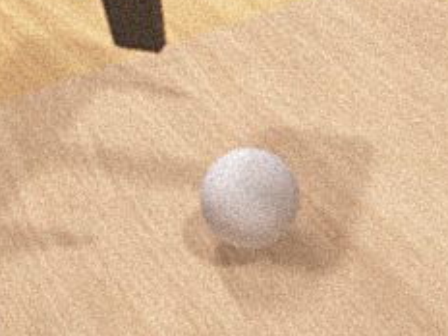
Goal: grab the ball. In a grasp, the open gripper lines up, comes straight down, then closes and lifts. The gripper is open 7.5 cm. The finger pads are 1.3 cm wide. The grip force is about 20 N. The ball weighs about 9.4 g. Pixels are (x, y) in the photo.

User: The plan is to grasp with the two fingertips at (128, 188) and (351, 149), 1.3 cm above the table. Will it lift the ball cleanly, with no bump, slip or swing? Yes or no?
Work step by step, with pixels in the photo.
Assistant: Way in: clear.
The fingers overlap it by 1.4 cm from their tips.
They only catch its edge, so the first finger pushes it aside.
Answer: No
